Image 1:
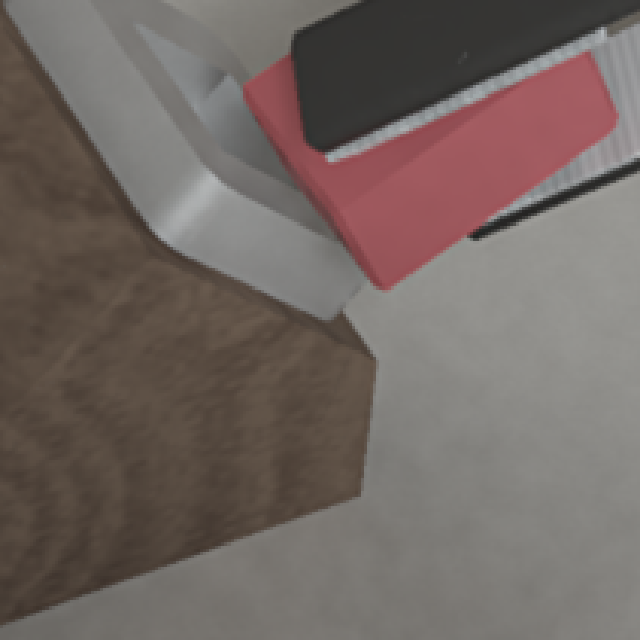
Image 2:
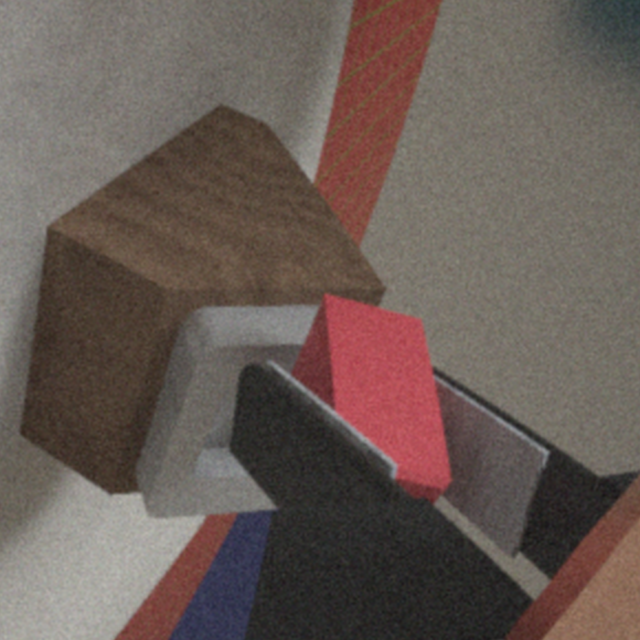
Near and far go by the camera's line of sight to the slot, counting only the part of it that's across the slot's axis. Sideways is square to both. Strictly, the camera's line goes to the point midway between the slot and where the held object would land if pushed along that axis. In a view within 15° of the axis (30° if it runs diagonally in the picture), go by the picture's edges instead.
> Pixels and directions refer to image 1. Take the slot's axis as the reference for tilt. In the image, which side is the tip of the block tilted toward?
Left
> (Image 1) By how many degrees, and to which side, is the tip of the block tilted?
12.3° to the left
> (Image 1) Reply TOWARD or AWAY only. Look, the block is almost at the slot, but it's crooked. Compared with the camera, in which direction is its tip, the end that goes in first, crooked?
TOWARD
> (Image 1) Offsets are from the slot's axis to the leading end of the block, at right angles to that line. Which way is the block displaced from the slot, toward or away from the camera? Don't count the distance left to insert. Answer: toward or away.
toward
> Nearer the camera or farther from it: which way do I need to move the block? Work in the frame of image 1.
Farther from it.
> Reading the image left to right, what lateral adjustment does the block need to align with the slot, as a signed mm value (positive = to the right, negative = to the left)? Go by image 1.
-10 mm
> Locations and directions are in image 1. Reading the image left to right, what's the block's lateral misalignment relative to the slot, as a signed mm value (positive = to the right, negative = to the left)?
+10 mm
